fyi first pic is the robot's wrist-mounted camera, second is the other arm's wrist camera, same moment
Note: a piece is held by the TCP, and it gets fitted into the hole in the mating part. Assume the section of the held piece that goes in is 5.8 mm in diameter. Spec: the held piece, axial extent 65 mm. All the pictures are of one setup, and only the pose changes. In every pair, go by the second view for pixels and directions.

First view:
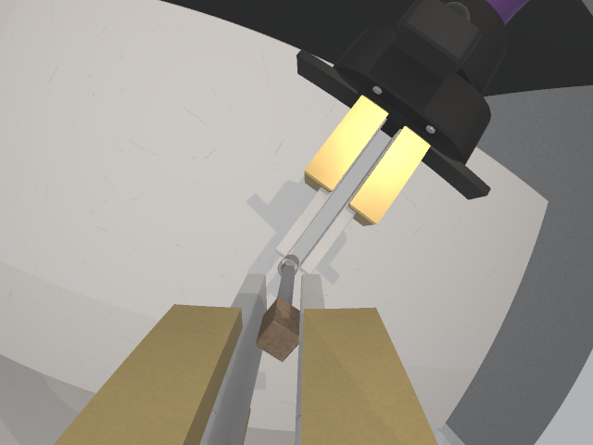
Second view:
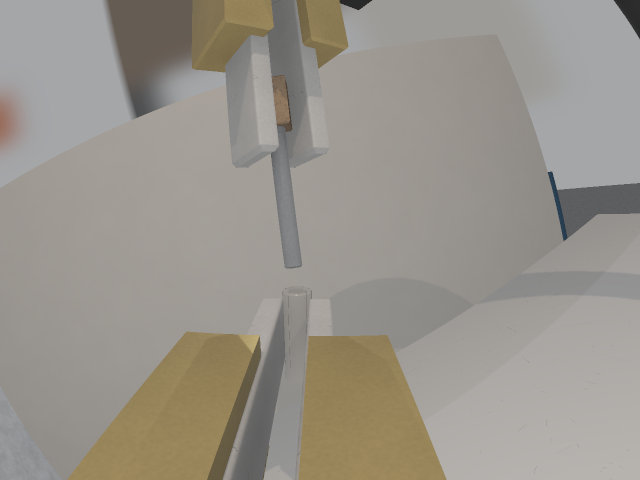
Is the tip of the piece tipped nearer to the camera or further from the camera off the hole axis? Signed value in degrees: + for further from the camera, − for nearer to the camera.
-10
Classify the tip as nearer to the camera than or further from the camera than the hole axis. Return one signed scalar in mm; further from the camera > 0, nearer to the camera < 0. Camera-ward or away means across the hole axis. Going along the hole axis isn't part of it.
-0.7
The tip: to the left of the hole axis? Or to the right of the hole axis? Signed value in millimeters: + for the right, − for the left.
-1.0
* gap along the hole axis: 7.9 mm

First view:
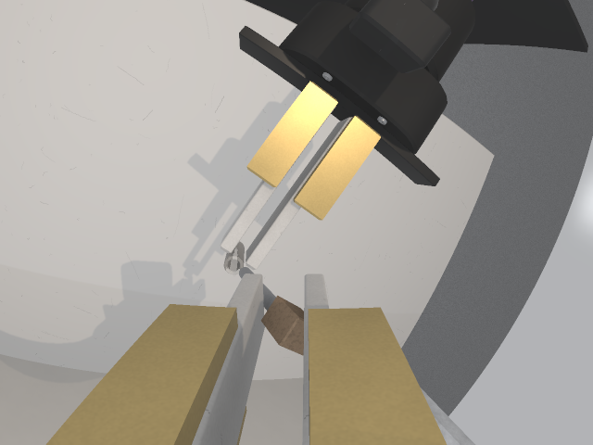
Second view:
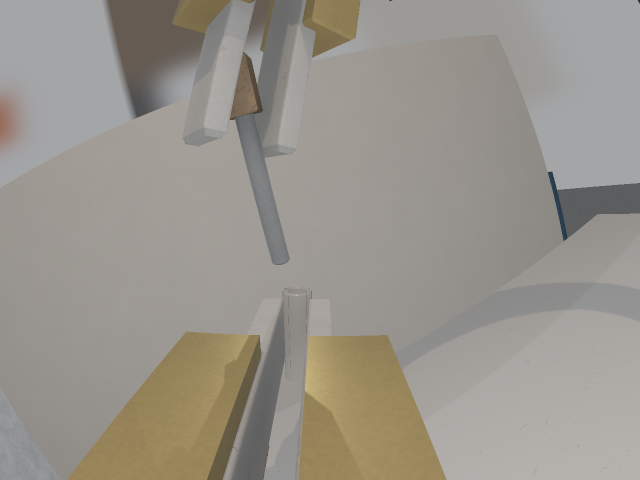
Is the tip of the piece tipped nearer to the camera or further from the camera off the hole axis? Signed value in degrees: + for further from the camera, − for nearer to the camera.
8
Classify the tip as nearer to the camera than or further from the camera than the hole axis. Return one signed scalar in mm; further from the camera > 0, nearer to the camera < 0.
-2.5
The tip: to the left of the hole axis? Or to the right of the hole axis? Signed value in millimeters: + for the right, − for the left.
-4.9
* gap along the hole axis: 10.3 mm

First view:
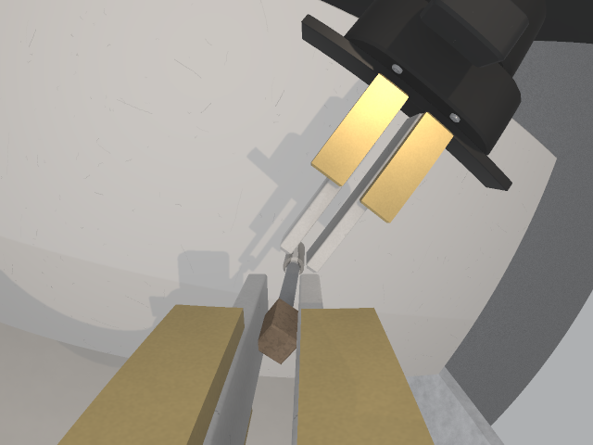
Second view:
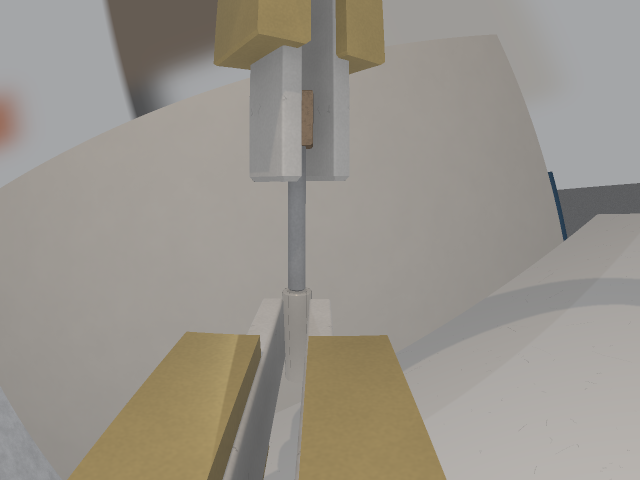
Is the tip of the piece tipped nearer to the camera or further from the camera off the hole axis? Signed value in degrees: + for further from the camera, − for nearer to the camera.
-2
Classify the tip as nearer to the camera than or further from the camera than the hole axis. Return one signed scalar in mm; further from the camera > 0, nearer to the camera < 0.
0.1
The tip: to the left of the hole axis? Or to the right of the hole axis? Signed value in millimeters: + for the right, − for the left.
0.0
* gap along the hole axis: 0.3 mm

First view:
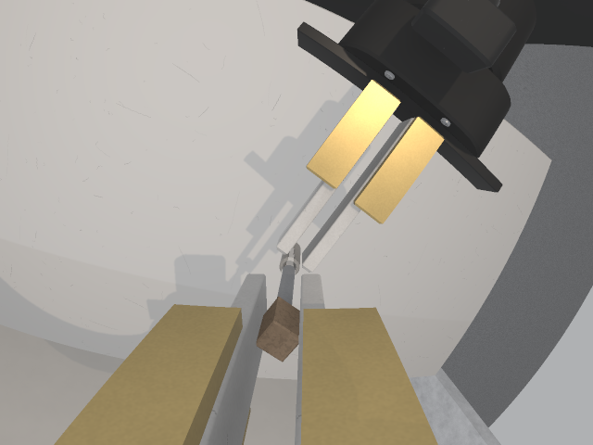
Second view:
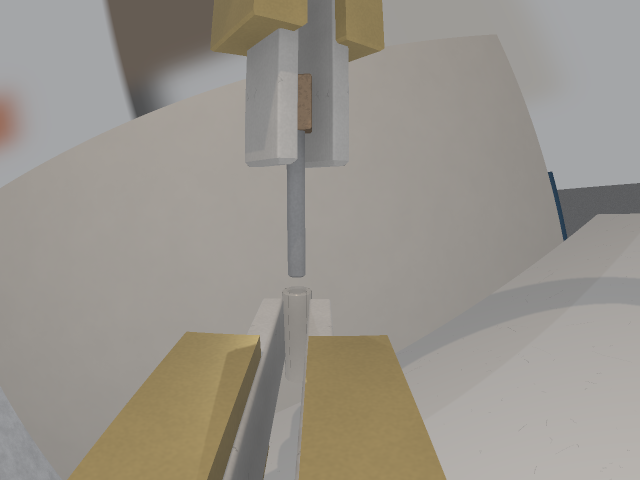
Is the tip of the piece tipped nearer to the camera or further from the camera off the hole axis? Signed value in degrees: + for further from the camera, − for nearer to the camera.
0
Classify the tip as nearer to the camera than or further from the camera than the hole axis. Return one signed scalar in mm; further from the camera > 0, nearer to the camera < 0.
0.0
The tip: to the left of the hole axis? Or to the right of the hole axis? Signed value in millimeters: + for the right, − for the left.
0.0
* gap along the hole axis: 5.0 mm

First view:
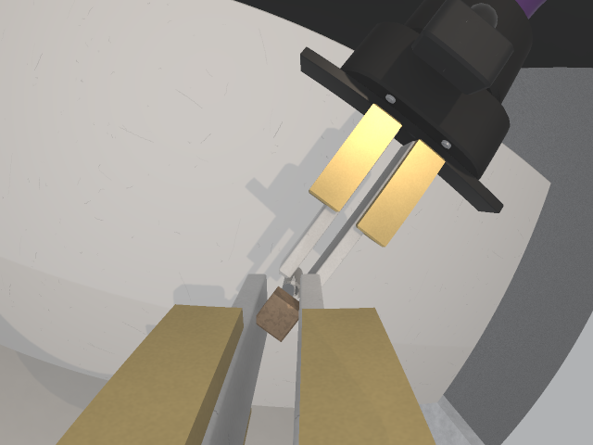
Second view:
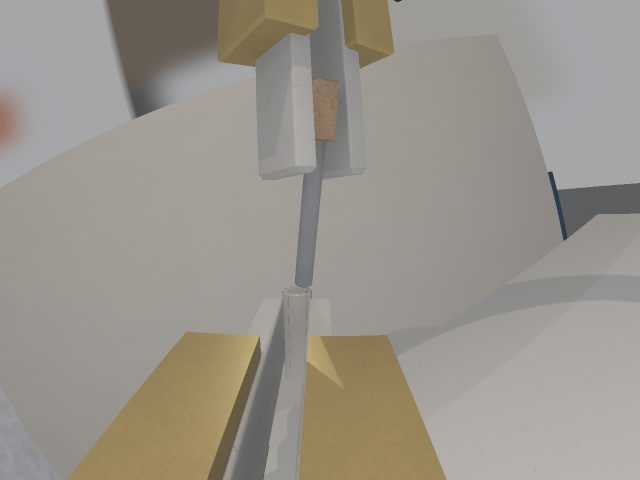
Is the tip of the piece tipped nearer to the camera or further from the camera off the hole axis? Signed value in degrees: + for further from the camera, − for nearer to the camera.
8
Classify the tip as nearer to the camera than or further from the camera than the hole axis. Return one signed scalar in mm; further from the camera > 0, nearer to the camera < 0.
-0.2
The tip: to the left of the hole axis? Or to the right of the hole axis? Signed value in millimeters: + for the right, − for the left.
2.1
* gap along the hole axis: 2.0 mm
